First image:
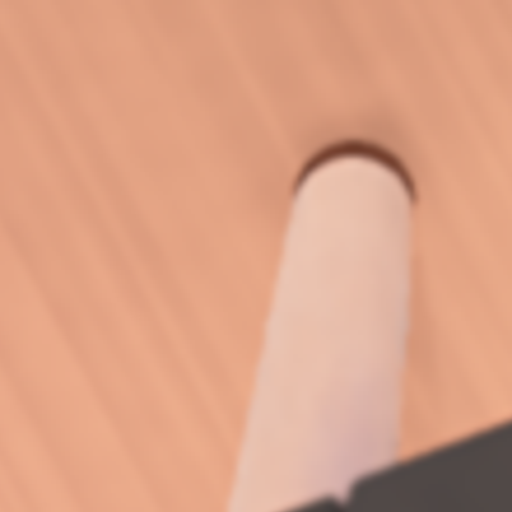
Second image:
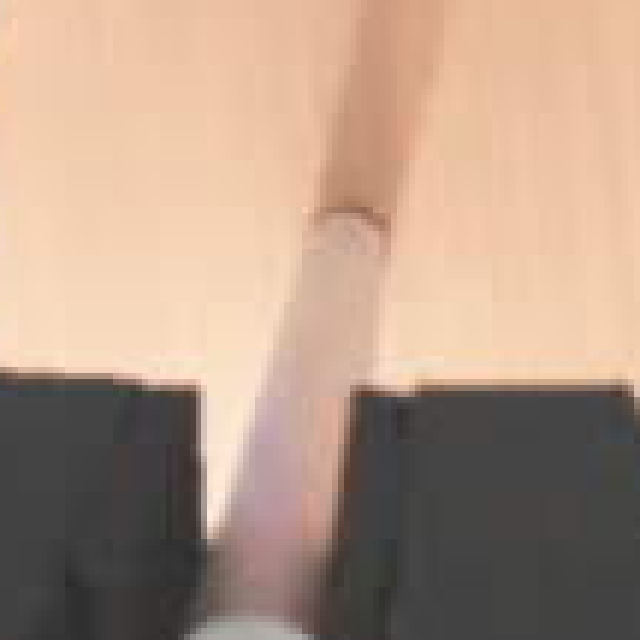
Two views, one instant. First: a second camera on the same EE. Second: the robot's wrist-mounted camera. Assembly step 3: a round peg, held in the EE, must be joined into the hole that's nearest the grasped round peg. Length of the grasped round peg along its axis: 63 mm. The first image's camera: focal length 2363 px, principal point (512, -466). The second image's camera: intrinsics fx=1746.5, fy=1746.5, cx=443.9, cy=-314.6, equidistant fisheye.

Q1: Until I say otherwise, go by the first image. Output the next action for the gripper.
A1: It's lined up and straight, so push it straight in.
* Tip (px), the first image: (352, 217)
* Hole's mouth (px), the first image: (354, 200)
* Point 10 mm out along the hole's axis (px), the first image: (344, 271)
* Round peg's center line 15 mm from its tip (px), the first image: (336, 334)
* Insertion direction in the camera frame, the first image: [-0.02, -0.05, 1.00]
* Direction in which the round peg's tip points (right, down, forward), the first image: [-0.02, -0.05, 1.00]
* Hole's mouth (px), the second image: (348, 245)
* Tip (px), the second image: (345, 253)
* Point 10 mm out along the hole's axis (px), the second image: (339, 283)
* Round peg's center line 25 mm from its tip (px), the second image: (321, 366)
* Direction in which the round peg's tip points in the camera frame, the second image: [0.00, 0.06, 1.00]
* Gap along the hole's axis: 2.4 mm
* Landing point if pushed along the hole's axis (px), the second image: (347, 244)
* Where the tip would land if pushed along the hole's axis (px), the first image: (354, 201)
